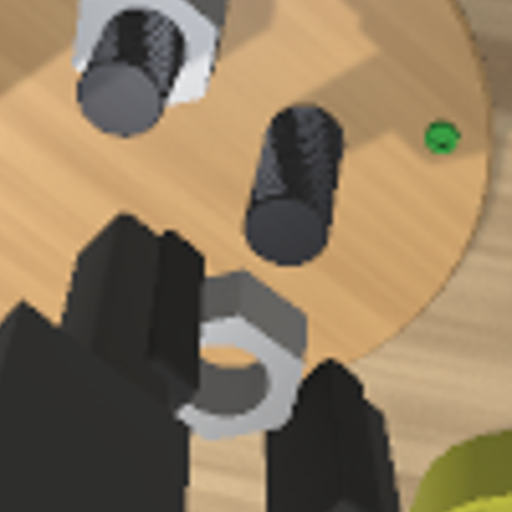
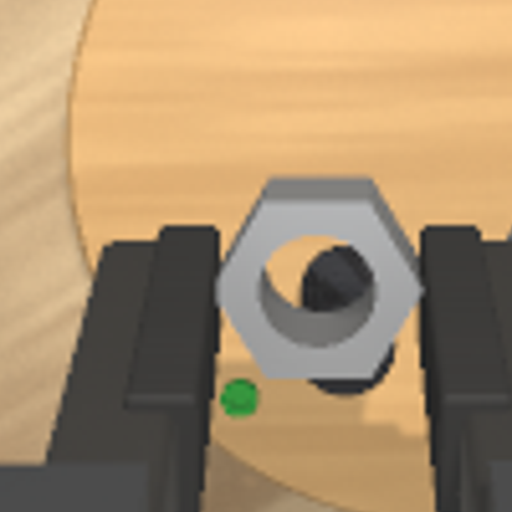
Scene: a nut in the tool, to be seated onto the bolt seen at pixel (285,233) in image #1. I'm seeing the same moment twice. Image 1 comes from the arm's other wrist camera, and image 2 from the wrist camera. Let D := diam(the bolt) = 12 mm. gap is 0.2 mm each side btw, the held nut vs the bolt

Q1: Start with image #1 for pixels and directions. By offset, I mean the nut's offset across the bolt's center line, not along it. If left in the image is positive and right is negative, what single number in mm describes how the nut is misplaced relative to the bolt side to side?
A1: +4.4 mm
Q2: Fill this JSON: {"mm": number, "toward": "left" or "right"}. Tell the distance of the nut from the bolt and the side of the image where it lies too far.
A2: {"mm": 4.4, "toward": "left"}
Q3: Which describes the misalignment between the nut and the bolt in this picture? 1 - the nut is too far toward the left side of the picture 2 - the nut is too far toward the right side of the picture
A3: 1
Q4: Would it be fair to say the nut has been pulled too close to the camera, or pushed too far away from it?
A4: pushed
